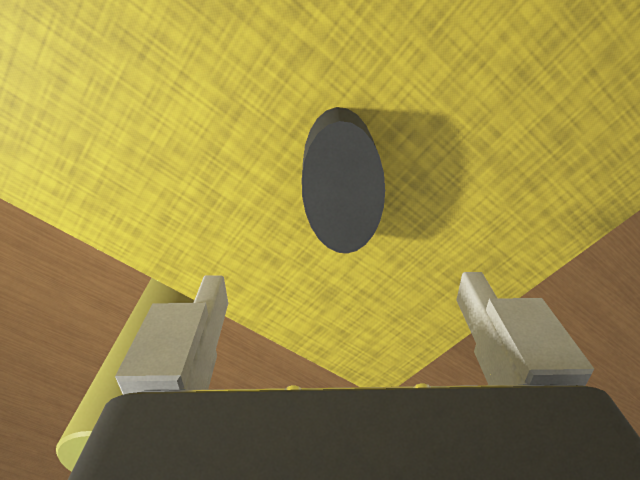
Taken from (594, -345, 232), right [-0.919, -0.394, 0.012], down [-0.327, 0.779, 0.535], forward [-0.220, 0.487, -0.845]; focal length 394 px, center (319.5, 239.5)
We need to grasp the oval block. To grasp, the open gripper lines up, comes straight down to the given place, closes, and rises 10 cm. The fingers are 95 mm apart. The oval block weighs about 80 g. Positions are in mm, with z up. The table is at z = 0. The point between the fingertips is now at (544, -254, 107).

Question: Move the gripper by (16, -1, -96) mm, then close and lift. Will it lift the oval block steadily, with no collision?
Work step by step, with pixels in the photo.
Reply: Open fingertips: (231, 179) and (388, 177)
Their height above the table: 11 mm
Way in: clear.
The fingers overlap it by 18 mm from their tips.
Width at the pads: 46 mm
Once gripped, the pads press on it head-on.
Weight: about 80 g
Center of mass: (342, 183), 2 mm horizontally from the middle of where it's gripped
The pads can hold that.
Answer: Yes.

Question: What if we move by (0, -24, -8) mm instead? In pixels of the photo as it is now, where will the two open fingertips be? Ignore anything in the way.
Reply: (246, 234) and (486, 231)

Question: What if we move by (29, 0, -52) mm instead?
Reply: (190, 206) and (379, 204)

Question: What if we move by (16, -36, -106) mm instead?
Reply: (250, 120) and (414, 118)
